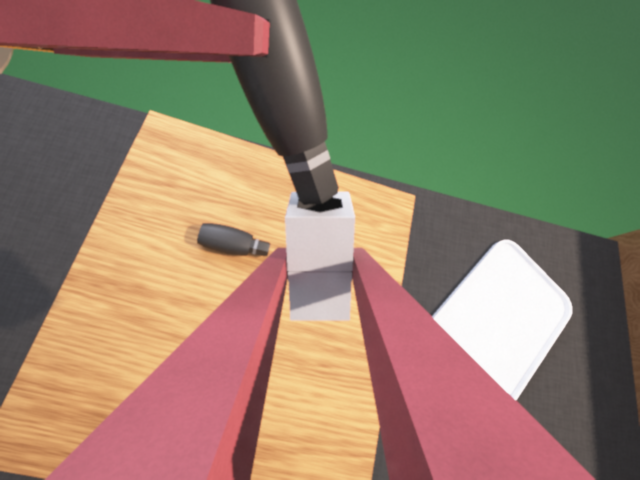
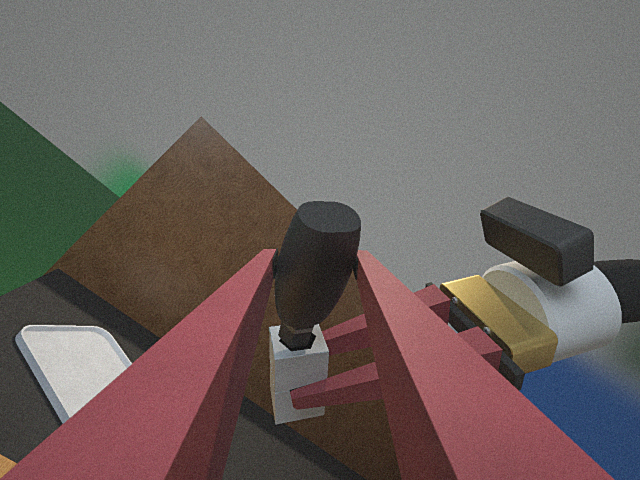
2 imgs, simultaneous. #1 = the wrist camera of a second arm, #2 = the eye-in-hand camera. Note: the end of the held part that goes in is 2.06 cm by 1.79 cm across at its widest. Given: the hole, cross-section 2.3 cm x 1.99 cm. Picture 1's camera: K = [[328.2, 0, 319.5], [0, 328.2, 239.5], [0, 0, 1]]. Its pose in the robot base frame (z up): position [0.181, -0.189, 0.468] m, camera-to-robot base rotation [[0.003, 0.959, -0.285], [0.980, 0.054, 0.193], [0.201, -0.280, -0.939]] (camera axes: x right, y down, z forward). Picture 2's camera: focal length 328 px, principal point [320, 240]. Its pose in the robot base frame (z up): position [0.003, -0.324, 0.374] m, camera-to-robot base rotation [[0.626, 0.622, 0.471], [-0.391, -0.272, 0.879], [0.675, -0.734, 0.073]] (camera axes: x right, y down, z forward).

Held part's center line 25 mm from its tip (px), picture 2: [301, 309]

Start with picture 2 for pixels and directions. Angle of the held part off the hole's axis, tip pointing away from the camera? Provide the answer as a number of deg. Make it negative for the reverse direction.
16
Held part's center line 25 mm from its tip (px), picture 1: [301, 141]

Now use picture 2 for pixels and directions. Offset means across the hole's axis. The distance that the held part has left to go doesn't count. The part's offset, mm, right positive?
-2 mm

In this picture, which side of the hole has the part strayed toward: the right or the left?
It has strayed toward the left.
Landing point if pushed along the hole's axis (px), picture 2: [294, 339]
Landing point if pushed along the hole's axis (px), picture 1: [319, 201]
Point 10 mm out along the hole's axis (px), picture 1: [319, 181]
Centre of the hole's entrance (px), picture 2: [297, 338]
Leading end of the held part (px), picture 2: [294, 335]
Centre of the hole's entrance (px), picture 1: [319, 203]
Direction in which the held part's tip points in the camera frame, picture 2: [-0.22, 0.75, 0.63]

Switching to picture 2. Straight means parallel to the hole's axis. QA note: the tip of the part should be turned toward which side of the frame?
Right
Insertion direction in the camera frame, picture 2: [-0.05, 0.91, 0.41]
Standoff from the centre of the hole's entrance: 3 mm
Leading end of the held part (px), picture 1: [319, 195]

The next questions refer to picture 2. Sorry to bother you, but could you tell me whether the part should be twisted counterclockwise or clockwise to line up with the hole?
Clockwise

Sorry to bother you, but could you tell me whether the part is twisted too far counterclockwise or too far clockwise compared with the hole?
Counterclockwise
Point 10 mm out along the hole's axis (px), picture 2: [298, 325]
